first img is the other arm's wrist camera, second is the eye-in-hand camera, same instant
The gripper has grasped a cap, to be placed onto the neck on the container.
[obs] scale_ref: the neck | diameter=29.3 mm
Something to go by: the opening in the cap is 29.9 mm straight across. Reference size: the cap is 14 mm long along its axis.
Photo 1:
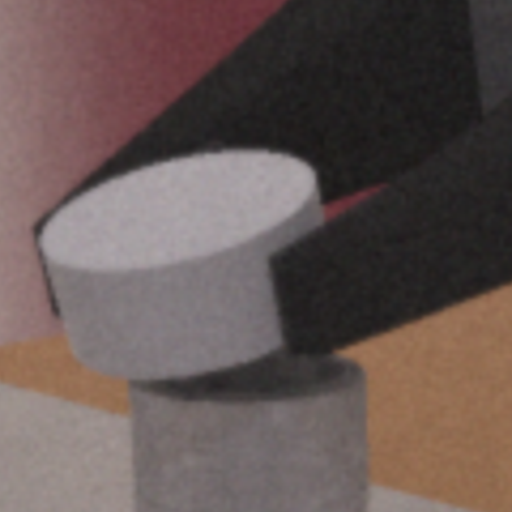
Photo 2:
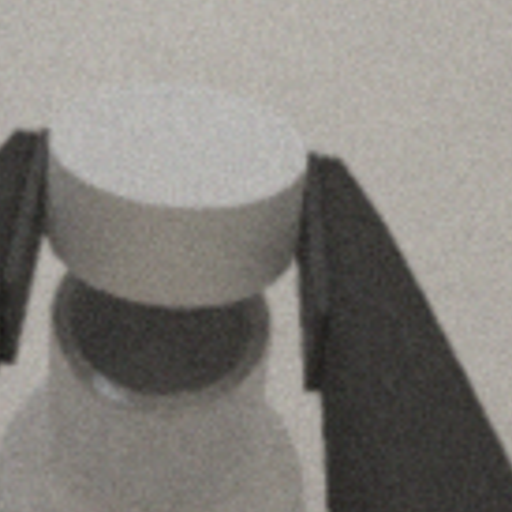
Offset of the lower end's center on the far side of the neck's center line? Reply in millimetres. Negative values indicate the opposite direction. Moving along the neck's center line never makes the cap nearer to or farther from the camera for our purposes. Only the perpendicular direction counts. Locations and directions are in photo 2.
6.9
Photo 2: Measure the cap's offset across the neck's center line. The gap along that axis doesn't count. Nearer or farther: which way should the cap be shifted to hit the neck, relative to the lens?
Nearer
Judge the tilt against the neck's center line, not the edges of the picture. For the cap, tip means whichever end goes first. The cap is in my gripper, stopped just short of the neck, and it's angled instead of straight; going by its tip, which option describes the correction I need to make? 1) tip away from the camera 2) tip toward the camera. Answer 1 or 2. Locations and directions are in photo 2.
1
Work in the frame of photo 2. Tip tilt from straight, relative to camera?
17° toward the camera.
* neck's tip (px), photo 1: [247, 370]
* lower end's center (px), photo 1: [205, 316]
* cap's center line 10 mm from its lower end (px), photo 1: [184, 237]
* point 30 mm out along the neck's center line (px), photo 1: [237, 116]
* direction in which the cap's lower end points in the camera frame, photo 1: [0.19, 0.79, 0.58]
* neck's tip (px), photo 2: [161, 315]
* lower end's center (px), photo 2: [170, 233]
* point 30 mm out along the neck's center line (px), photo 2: [174, 148]
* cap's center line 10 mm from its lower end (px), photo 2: [176, 164]
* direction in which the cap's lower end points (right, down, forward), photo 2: [-0.07, 0.94, 0.34]
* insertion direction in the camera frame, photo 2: [-0.04, 0.81, 0.59]
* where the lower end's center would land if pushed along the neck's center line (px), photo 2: [167, 272]
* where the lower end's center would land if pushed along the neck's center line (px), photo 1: [208, 380]
